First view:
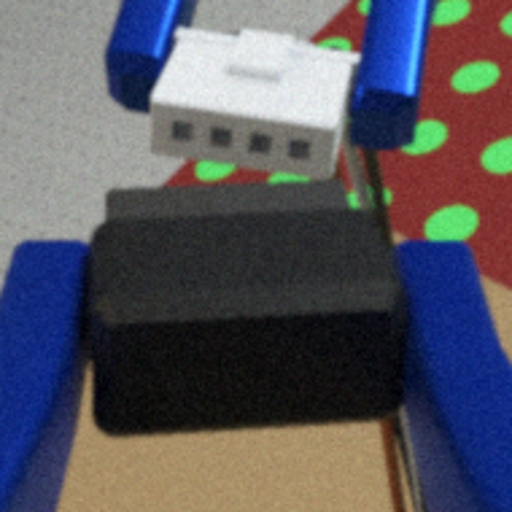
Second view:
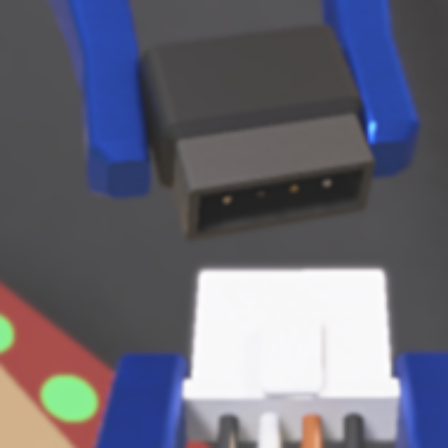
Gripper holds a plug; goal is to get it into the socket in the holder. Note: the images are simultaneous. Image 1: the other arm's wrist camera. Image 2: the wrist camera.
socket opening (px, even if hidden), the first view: [225, 231]
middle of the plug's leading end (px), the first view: [240, 140]
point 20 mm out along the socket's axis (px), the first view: [208, 145]
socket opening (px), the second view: [281, 200]
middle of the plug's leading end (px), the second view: [291, 290]
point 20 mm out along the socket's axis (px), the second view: [328, 342]
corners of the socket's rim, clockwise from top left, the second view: [199, 195], [364, 168], [357, 205], [196, 233]
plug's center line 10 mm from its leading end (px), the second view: [291, 364]
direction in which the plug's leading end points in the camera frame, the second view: [-0.02, -0.59, 0.81]
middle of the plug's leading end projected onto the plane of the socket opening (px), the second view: [259, 189]
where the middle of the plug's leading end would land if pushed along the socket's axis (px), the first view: [255, 202]
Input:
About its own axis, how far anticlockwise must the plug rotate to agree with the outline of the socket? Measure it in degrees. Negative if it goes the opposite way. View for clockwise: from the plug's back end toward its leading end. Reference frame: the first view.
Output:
-4
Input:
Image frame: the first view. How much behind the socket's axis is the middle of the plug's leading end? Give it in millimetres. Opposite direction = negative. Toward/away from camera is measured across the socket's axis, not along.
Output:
-2
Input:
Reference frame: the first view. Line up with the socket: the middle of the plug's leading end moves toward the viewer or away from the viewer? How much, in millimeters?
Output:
2 mm away
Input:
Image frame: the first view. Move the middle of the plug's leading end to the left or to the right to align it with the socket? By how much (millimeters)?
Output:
3 mm left
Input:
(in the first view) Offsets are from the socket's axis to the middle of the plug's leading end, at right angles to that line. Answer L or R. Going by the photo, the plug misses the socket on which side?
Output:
R
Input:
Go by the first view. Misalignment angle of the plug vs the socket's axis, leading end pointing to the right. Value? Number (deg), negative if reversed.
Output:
-17
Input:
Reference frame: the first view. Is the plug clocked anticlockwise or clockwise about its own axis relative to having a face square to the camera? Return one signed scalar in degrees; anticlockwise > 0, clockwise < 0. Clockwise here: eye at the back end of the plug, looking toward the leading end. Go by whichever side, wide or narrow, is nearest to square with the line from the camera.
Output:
-13
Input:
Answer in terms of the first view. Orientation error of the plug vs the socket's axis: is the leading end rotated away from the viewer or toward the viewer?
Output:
away
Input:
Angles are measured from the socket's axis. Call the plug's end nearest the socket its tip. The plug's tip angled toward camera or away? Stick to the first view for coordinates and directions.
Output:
away
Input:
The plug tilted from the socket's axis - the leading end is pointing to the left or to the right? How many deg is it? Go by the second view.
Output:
14° right
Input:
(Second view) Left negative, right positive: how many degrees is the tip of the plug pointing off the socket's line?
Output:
14°
